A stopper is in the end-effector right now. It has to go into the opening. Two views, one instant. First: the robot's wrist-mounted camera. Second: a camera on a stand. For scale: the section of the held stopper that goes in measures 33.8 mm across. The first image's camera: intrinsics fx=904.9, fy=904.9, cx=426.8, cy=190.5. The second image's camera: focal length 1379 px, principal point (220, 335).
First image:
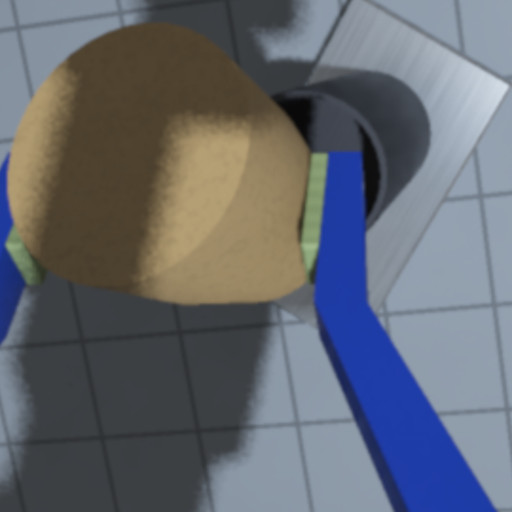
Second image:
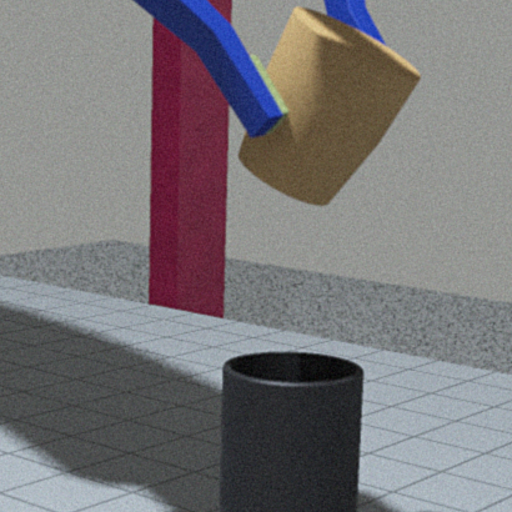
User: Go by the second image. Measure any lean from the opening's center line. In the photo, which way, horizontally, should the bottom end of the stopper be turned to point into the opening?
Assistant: Right
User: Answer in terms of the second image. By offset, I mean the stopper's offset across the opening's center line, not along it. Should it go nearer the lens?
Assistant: No
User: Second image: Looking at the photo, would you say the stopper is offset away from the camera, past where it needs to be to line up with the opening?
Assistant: No
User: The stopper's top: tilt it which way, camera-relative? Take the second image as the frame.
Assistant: Away from the camera.
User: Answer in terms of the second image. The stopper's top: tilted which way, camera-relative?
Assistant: Toward the camera.
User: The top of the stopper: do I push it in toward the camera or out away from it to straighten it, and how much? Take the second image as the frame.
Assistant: Out away from the camera, 11.8 degrees
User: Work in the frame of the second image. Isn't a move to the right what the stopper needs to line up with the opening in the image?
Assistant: Yes
